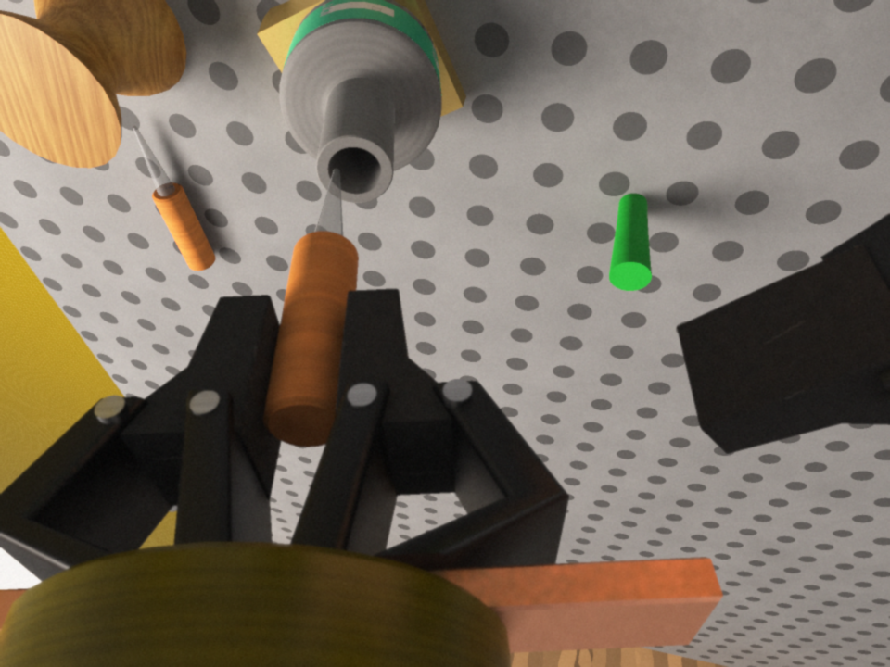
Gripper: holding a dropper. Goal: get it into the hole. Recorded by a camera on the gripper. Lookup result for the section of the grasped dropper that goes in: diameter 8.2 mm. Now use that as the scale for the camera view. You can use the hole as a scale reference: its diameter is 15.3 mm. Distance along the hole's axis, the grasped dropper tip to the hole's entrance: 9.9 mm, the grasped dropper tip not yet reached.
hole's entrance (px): (354, 171)
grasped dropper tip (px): (336, 171)
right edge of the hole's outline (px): (381, 175)
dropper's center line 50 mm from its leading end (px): (321, 297)
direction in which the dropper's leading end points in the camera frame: [-0.05, -0.72, 0.69]
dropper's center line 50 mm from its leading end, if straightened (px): (319, 296)
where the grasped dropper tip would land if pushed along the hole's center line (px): (339, 151)
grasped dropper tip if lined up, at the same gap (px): (352, 190)

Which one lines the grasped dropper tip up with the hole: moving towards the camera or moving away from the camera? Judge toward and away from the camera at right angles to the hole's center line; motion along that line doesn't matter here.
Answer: away

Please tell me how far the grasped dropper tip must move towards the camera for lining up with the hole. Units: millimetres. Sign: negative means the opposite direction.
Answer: -5.3

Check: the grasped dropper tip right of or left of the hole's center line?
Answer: left

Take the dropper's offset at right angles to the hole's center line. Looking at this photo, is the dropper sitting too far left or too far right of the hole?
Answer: It's sitting too far left.
